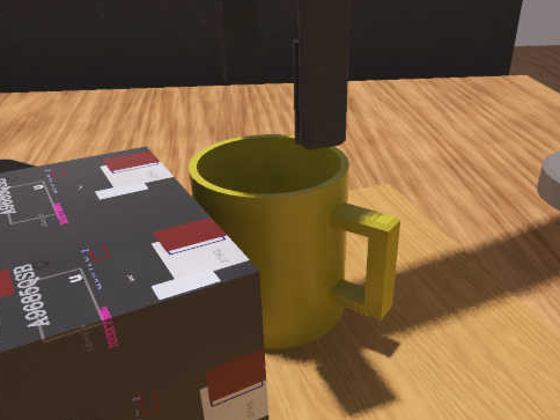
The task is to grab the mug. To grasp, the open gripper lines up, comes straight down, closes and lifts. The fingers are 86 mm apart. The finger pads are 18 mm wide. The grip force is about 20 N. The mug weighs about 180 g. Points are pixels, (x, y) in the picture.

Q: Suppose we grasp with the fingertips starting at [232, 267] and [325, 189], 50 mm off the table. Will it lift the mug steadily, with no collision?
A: Yes
